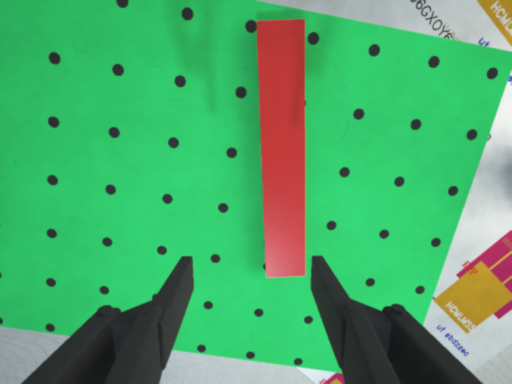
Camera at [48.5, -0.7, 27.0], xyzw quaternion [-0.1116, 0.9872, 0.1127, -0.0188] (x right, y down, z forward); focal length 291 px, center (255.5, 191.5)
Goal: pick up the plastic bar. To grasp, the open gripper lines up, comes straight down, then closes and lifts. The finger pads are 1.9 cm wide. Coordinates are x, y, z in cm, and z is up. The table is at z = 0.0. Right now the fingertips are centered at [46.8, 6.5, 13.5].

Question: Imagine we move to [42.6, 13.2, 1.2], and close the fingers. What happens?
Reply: It's held firmly, and lifts cleanly.
